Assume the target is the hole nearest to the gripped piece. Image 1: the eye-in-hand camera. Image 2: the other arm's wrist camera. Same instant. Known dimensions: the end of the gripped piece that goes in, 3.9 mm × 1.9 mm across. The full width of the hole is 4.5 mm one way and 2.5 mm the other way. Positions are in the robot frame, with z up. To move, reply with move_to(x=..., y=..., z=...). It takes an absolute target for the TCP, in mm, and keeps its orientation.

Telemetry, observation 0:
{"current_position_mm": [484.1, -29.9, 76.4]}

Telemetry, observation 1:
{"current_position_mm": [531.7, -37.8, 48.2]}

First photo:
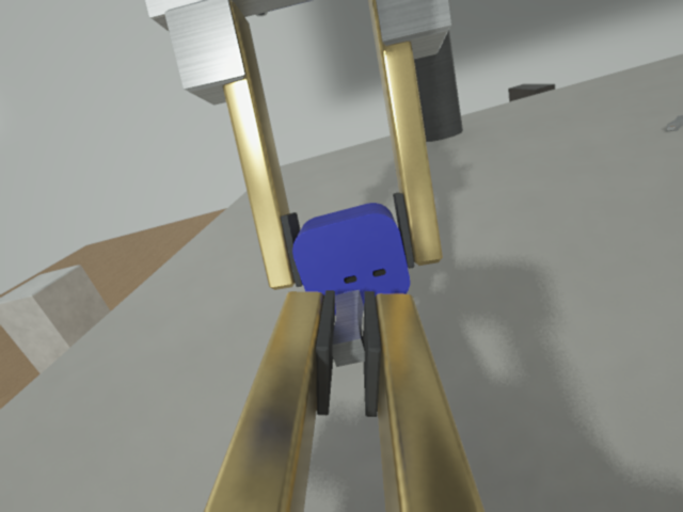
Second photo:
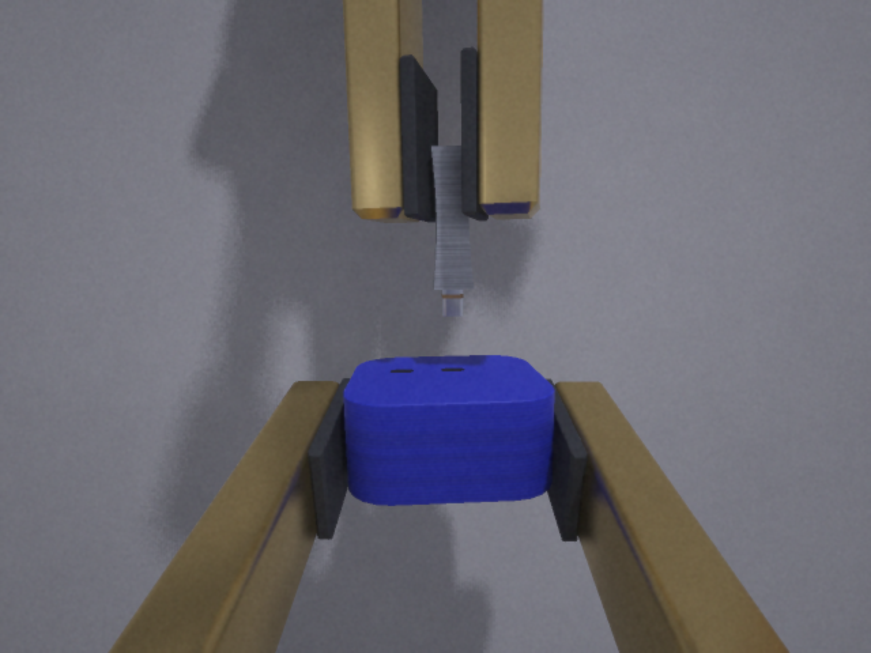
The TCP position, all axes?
[531.7, -37.8, 48.2]
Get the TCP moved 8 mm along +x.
move_to(x=539.7, y=-37.8, z=48.2)
